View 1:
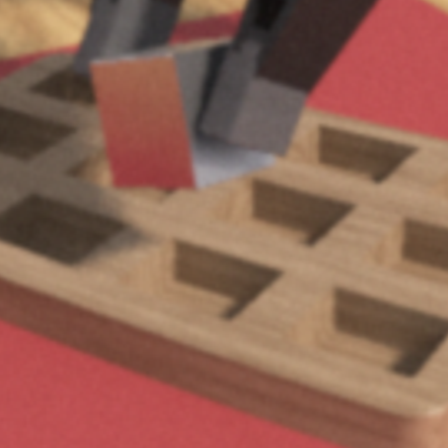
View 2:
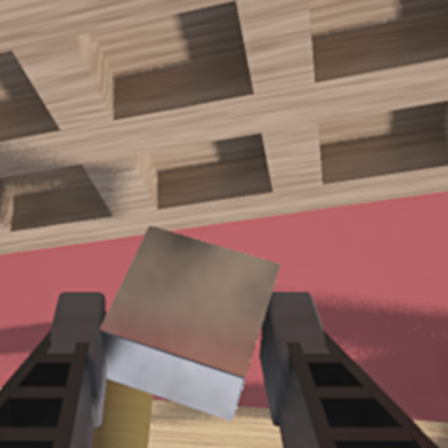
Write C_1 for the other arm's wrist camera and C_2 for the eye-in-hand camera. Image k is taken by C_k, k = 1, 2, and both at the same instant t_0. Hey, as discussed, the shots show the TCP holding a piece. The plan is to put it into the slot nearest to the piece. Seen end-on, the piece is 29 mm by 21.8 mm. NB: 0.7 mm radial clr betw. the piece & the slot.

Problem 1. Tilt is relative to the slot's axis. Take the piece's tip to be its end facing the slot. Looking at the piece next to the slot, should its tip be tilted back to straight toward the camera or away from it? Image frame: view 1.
Its tip should be tilted back away from the camera.
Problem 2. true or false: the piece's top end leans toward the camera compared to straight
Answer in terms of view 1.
false
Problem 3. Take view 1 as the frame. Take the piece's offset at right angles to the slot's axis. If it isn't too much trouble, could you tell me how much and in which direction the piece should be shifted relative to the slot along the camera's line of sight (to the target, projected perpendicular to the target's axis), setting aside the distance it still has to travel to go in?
1.4 mm away from the camera
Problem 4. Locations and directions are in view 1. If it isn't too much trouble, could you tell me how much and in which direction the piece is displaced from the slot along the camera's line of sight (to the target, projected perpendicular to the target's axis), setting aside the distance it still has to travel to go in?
1.4 mm toward the camera
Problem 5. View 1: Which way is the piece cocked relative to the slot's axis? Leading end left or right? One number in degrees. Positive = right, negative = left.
8
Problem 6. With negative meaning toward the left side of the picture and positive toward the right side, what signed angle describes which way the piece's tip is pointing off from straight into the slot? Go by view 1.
+8°
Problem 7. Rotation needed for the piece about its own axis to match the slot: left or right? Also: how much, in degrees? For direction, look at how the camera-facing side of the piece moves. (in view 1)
15 deg right
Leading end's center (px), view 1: (193, 177)
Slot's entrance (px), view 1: (200, 277)
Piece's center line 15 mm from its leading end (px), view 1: (180, 108)
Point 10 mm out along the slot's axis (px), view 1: (199, 238)
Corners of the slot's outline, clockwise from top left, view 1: (114, 282), (173, 237), (286, 271), (230, 321)
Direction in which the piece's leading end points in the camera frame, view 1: [0.18, 0.98, -0.03]
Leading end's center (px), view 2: (210, 272)
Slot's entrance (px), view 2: (204, 174)
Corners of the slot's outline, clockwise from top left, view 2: (130, 155), (261, 132), (273, 192), (157, 209)
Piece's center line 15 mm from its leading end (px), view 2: (188, 326)
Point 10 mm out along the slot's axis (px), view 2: (206, 209)
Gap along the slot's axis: 26.0 mm
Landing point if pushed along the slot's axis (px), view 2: (206, 178)
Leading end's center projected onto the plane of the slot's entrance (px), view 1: (196, 280)
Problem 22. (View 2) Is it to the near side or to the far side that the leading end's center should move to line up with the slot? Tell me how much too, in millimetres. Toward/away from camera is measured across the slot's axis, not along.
1.7 mm to the near side
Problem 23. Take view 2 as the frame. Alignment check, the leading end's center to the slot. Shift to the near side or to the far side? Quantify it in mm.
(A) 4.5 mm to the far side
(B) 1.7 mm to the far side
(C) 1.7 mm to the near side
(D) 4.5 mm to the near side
C
